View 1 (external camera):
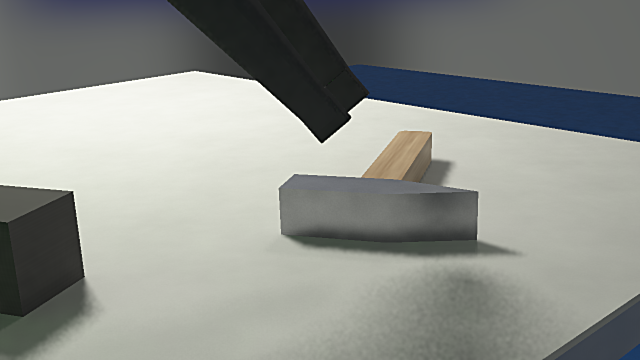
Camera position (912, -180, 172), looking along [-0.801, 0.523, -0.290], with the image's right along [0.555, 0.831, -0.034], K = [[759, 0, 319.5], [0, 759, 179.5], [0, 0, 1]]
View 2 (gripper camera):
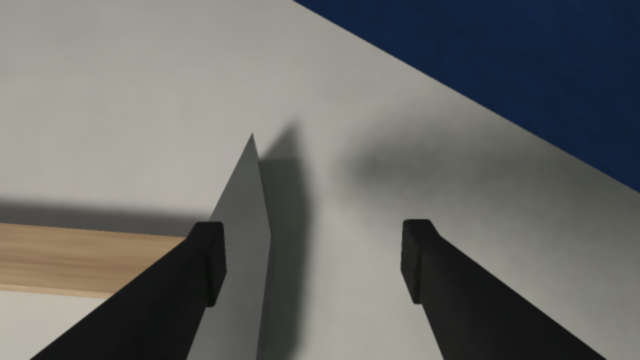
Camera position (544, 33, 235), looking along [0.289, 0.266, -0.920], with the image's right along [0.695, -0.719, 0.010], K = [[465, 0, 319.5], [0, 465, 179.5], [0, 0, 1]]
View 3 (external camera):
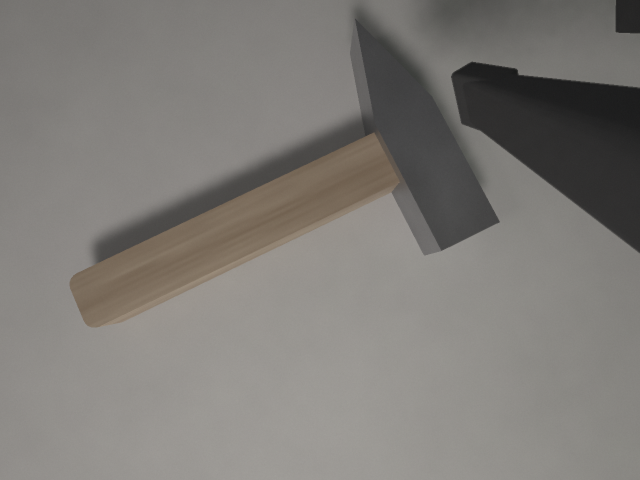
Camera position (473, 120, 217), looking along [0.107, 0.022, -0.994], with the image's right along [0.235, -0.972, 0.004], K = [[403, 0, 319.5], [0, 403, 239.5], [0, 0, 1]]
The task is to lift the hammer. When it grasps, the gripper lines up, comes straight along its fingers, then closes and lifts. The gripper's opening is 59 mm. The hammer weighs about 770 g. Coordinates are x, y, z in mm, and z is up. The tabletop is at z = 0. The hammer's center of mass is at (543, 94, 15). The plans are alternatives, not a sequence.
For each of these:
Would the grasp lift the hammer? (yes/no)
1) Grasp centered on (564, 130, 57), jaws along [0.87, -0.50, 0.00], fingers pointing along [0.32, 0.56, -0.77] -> no
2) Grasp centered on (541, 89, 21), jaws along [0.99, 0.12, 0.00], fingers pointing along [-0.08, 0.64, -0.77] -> no
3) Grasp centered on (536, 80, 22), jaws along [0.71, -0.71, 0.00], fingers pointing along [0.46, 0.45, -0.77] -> yes
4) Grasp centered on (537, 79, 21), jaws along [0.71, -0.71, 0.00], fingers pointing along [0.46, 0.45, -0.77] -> yes
